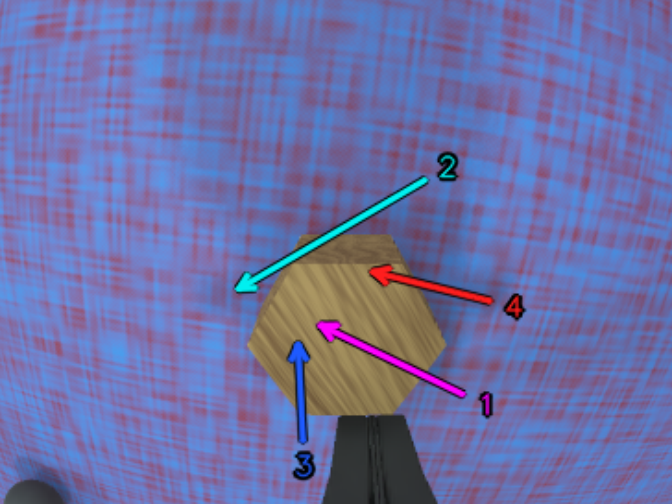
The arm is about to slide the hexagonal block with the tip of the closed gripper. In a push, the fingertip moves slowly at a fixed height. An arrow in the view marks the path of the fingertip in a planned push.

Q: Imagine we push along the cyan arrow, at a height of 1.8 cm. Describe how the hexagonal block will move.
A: It slides, and turns counterclockwise by about 25° (seen from above).

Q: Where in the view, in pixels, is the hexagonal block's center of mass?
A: (346, 324)

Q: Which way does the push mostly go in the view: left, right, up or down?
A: left

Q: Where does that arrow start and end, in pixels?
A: From (424, 180) to (238, 288)
